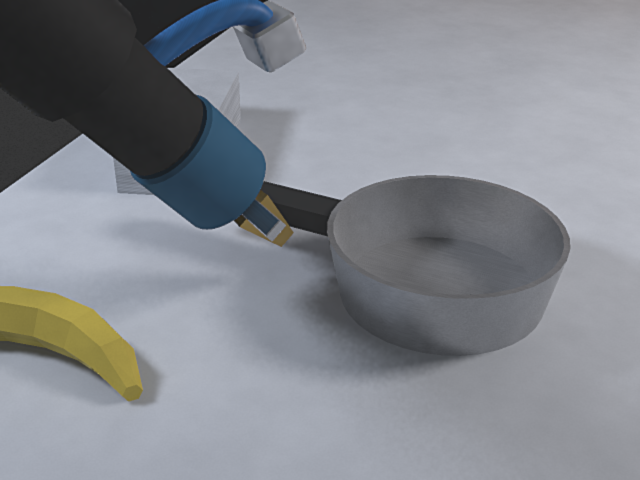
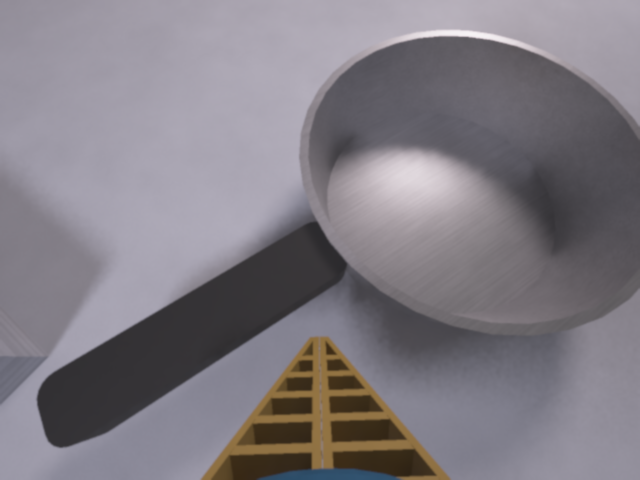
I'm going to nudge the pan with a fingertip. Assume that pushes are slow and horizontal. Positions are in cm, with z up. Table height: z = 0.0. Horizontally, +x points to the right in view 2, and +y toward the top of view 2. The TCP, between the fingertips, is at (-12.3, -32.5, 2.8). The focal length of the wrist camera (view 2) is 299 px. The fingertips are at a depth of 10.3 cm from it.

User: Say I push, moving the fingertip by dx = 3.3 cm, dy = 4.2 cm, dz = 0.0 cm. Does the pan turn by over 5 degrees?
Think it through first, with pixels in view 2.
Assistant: The push goes from (319, 350) to (402, 237).
In view 2, it goes mostly up.
The center of mass is at (435, 195). Projected to the push's height, it's at (446, 180).
The push's line passes through the center of mass.
Pushing up, through the center of mass, slides it with almost no turn.
Answer: No.
